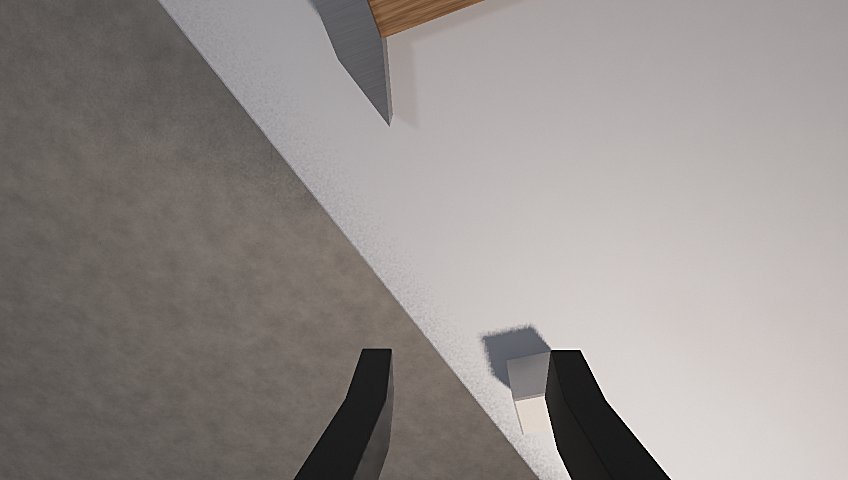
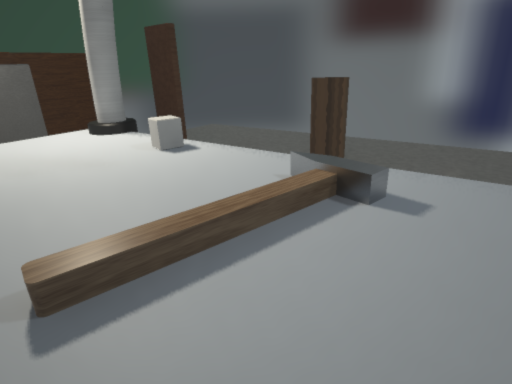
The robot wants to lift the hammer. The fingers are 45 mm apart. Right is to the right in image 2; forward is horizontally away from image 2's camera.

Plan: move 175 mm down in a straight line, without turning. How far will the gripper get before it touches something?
All the way
